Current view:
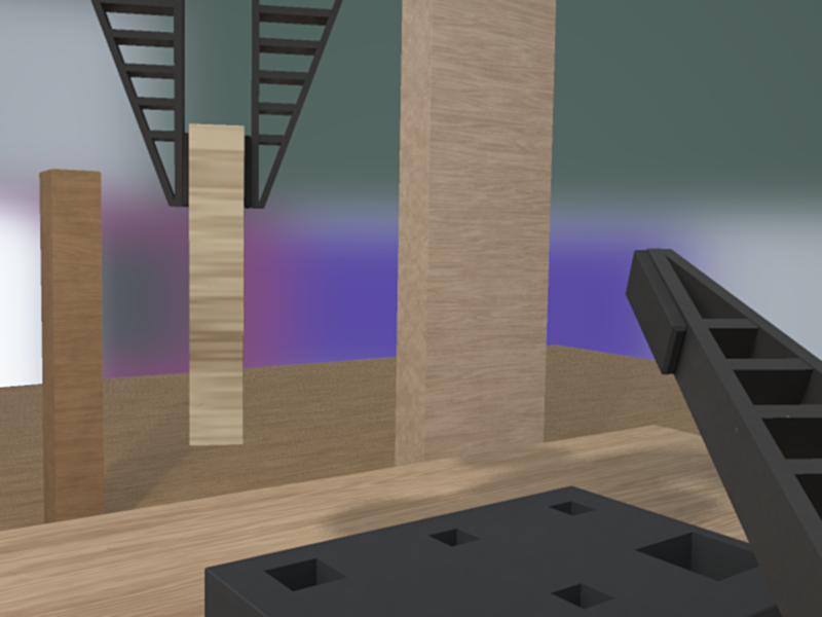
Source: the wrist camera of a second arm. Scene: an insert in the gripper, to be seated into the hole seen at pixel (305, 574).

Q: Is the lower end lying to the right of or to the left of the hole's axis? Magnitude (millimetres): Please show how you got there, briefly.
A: Lower end at (217, 438), hole at (305, 574)
Gap along the axis ≈ 27.3 mm
Pushed straight in, it lands at (217, 535)
Its miss has a component of 87.9 px to the left
Scale that way ≈ 3.86 px/mm
Offset = 87.9 / 3.86 = 22.8 mm
=> 22.8 mm left
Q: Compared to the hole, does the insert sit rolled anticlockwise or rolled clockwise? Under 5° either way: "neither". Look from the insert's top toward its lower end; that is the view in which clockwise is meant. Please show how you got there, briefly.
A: Across its lower end, its midline runs from (191, 439) to (243, 438)
Matched to the hole, that would run from (193, 441) to (240, 435)
So it's rolled about 26° clockwise
=> Clockwise
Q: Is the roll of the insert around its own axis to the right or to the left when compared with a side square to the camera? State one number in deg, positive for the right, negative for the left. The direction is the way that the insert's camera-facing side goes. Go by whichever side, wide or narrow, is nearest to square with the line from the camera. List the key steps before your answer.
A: Across its lower end, its midline runs from (191, 439) to (243, 438)
Square to the camera, that would run from (191, 439) to (243, 437)
So it's rolled about 2° to the left
=> -2
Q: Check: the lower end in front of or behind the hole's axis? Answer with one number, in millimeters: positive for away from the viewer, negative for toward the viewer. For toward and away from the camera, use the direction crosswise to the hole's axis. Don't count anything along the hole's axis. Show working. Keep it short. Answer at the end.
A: Lower end at (217, 438), hole at (305, 574)
Gap along the axis ≈ 27.3 mm
Pushed straight in, it lands at (217, 535)
Its miss has a component of 42.5 px away from the viewer
Scale that way ≈ 1.38 px/mm
Offset = 42.5 / 1.38 = 30.8 mm
=> 30.8
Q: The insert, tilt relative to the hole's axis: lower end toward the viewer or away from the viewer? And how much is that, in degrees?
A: 0°
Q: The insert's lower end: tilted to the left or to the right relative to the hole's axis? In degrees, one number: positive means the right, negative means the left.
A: 0
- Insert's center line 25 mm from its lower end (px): (217, 349)
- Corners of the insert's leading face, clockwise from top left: (193, 433), (243, 432), (242, 444), (189, 445)
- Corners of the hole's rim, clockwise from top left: (263, 570), (316, 558), (347, 577), (292, 591)
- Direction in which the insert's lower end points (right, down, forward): [-0.02, 1.00, 0.07]
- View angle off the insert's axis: 77°
